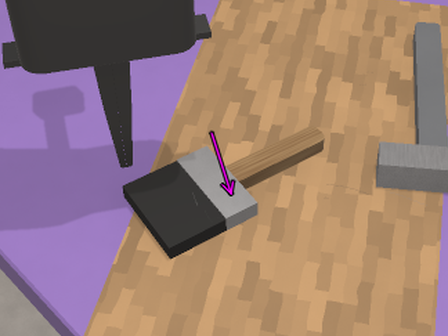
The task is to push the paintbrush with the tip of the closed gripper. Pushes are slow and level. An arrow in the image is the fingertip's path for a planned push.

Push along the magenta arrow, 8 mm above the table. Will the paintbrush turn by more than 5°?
Yes
